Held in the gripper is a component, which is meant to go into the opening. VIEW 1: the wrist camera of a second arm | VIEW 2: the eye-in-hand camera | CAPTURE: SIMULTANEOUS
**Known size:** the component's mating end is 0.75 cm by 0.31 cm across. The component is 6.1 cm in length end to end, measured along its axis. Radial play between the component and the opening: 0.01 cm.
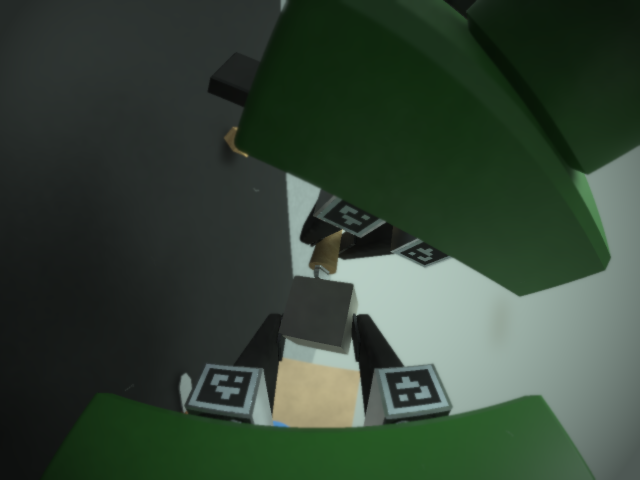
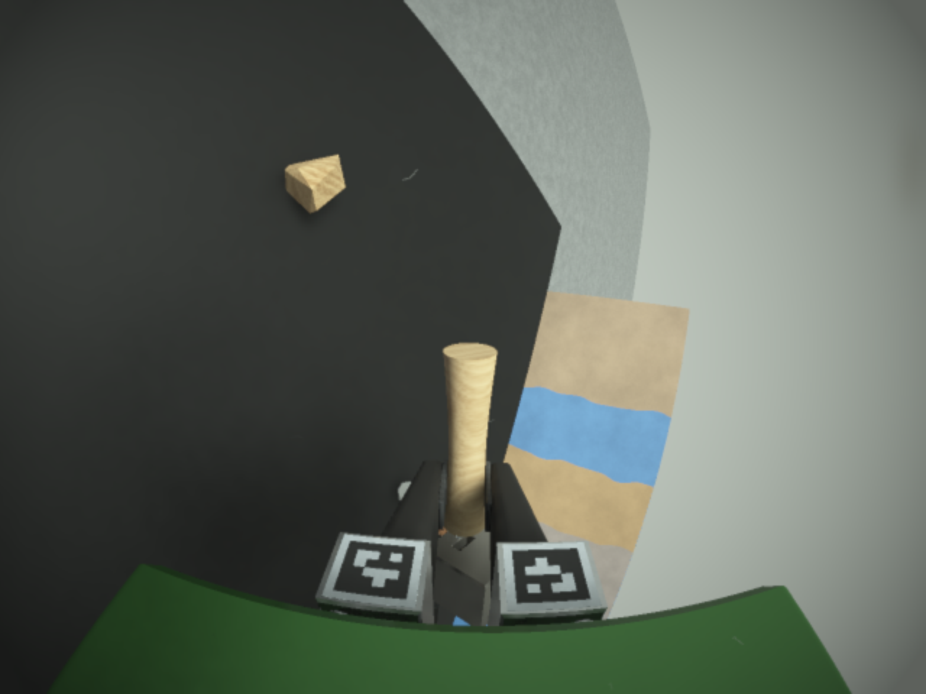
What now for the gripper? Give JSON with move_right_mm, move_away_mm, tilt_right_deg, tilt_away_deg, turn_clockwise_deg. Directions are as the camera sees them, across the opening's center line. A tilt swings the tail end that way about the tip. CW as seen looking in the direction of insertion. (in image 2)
{"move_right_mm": 0.0, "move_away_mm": 0.0, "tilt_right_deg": 0, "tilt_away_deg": 0, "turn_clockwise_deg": -22}
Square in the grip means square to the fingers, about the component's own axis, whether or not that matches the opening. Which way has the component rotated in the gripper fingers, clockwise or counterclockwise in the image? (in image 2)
Counterclockwise
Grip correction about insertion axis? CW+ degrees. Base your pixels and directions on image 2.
+30°
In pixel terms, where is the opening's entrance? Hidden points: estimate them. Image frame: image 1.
(317, 286)
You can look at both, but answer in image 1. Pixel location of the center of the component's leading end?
(319, 279)
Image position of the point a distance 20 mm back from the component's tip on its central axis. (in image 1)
(329, 240)
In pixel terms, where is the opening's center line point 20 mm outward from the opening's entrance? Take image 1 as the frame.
(327, 246)
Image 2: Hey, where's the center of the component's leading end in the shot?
(464, 534)
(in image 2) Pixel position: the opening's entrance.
(463, 541)
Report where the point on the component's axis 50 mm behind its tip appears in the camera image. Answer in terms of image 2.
(468, 393)
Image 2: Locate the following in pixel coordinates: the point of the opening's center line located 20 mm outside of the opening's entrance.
(465, 495)
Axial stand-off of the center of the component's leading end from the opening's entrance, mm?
3 mm
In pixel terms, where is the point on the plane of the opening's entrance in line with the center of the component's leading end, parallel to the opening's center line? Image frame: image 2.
(463, 541)
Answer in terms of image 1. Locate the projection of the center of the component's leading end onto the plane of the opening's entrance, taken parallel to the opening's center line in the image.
(317, 286)
